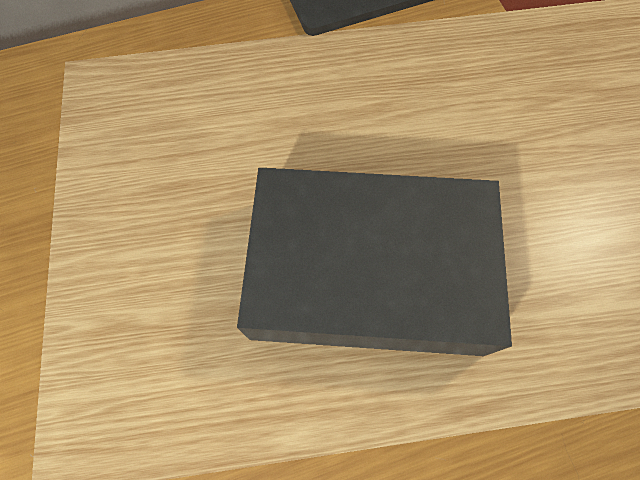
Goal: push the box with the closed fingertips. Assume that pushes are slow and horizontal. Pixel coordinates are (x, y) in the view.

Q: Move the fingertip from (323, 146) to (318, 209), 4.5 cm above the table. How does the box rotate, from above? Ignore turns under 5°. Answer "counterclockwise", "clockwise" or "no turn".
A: counterclockwise
